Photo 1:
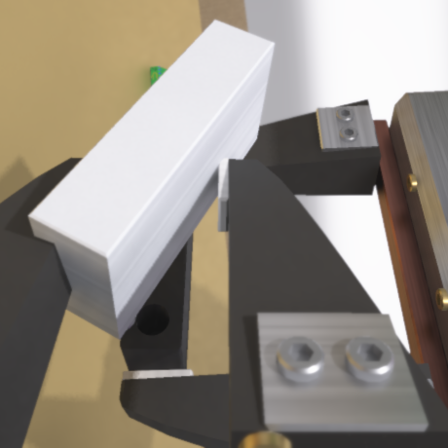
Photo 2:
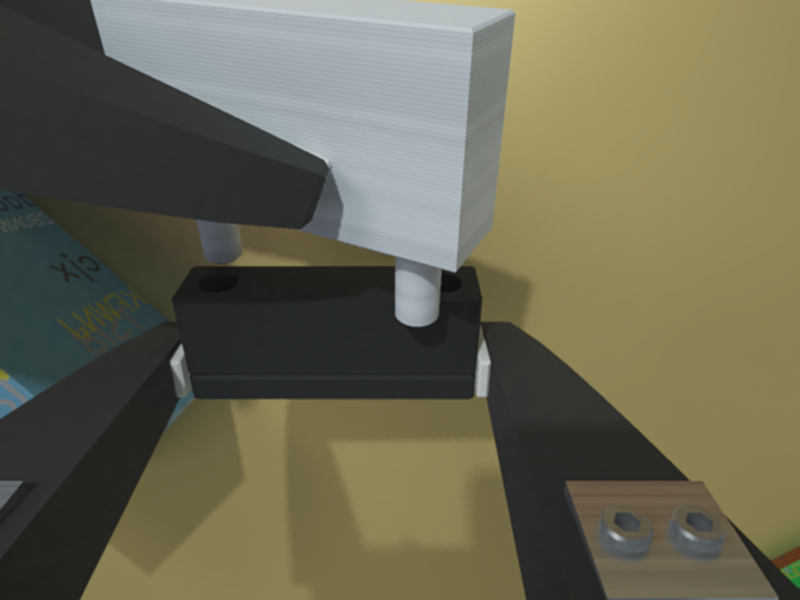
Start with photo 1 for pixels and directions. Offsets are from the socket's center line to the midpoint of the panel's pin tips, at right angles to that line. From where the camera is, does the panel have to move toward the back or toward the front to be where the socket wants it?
back
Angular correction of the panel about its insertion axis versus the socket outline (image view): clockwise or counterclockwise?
counterclockwise
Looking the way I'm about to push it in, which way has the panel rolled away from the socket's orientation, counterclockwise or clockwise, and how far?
Clockwise, 27°.
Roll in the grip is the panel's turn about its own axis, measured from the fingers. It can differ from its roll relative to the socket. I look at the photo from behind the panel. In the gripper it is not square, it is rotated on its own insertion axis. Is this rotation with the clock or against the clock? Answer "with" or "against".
with
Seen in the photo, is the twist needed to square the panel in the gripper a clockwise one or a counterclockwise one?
It's a counterclockwise twist.
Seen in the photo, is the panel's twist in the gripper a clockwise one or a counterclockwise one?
It's a clockwise twist.
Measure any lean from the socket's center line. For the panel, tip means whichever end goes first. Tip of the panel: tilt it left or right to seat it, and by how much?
Right by 4°
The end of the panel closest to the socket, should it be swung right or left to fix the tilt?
It should be swung right.
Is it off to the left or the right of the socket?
right
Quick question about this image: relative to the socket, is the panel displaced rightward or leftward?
It's displaced rightward.
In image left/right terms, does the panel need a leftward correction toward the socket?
Yes
